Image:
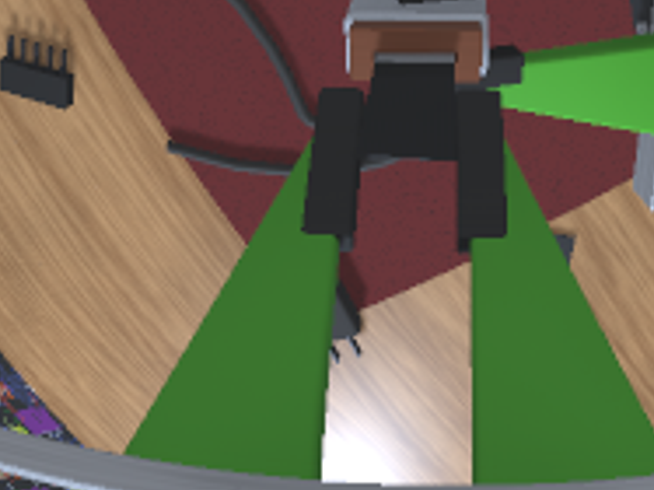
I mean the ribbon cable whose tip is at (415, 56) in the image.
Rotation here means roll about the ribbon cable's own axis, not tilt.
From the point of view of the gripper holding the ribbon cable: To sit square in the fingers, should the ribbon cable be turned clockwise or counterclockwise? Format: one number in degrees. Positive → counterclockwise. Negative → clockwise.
0
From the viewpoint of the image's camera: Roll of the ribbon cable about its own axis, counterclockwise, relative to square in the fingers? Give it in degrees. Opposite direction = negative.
0
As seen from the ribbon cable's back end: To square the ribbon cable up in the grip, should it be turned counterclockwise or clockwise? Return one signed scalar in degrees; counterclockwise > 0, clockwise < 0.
0
